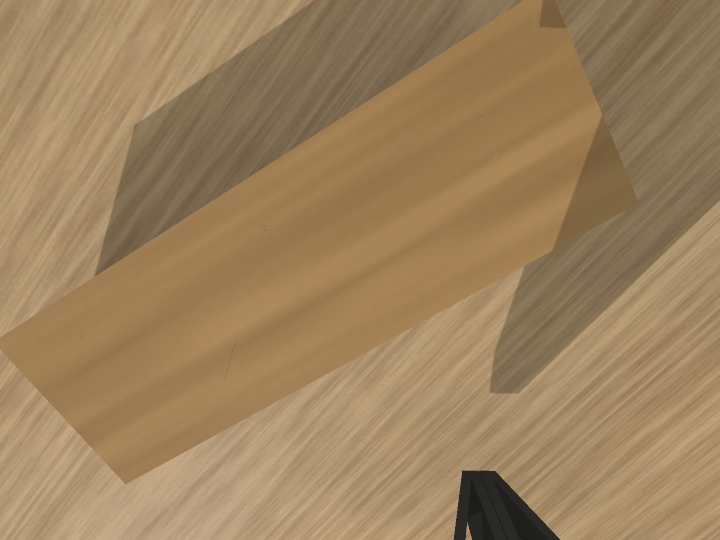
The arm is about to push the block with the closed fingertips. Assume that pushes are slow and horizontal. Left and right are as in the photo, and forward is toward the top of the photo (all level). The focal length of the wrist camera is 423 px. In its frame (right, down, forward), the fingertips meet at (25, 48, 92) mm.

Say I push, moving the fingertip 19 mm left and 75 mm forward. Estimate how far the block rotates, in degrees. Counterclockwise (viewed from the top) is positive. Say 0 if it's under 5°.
35

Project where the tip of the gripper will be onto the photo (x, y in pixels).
(398, 127)

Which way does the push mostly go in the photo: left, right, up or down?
up

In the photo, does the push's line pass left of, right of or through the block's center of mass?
Right of it
